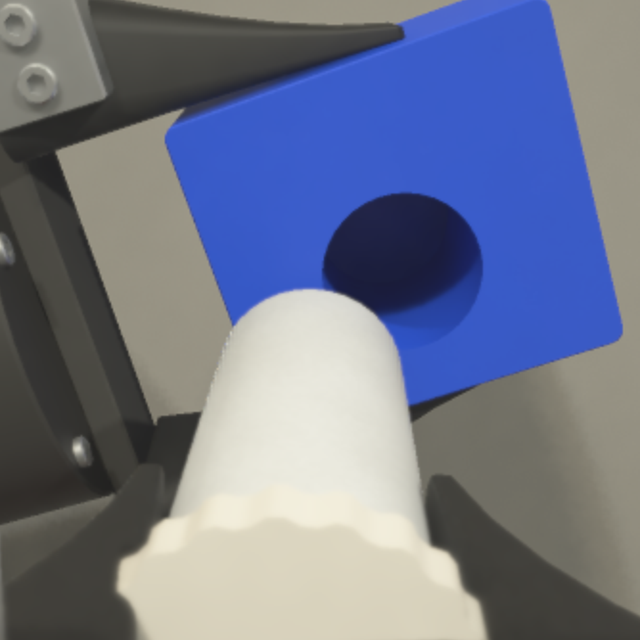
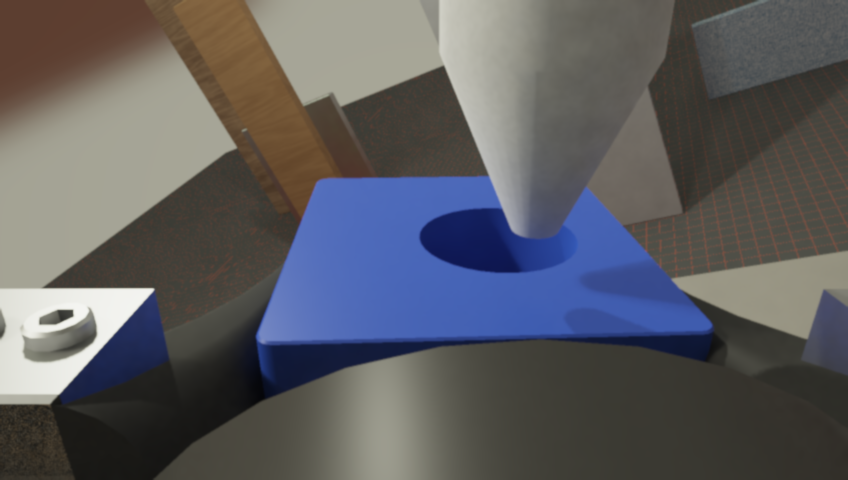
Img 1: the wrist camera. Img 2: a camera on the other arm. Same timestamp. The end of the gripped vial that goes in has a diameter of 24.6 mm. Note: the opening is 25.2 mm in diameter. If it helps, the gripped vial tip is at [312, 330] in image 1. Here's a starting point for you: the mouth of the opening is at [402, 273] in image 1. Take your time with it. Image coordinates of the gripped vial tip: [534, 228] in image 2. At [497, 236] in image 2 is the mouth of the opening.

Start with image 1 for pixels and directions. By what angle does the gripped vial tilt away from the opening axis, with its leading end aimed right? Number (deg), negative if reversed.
2
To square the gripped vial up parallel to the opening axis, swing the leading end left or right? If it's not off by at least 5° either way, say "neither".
neither
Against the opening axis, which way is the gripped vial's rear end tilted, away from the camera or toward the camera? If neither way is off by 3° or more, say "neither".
neither
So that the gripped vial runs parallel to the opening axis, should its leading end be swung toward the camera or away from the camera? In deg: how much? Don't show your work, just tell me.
1° toward
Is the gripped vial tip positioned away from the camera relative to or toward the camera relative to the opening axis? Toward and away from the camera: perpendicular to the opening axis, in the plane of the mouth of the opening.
away
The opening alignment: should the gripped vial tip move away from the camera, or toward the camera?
toward
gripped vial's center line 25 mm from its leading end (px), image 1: [308, 386]
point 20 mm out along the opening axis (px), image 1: [415, 309]
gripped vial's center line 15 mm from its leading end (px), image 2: [543, 114]
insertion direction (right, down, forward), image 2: [0.00, 0.91, 0.42]
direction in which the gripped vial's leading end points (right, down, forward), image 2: [0.02, 0.89, 0.45]
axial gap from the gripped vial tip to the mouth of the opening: 8 mm
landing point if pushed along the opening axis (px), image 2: [529, 283]
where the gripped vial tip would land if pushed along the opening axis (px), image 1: [311, 315]
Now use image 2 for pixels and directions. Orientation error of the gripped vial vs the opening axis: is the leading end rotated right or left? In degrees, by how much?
1° right
